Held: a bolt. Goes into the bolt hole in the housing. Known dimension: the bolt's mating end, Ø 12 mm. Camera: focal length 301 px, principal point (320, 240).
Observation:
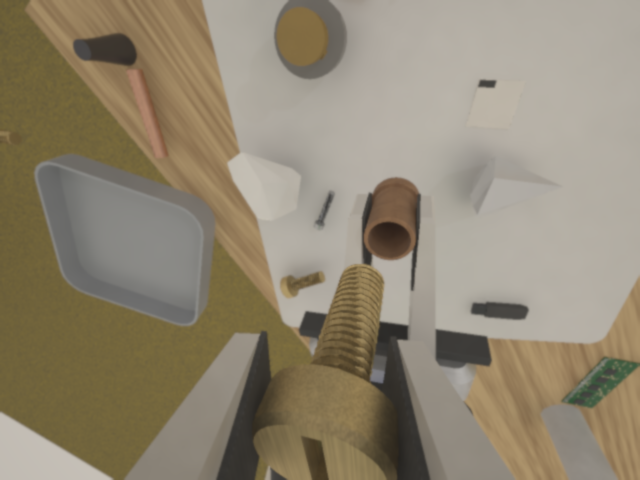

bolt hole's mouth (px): (388, 240)
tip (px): (362, 280)
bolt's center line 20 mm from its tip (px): (347, 340)
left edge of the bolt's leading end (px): (341, 276)
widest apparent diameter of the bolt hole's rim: 43 px
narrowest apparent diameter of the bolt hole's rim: 36 px
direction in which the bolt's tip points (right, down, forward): [0.27, -0.52, 0.81]
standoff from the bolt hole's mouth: 22 mm
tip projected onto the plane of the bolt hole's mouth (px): (372, 238)

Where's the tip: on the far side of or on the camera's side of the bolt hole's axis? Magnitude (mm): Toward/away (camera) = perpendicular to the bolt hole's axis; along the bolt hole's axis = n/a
1 mm to the far side
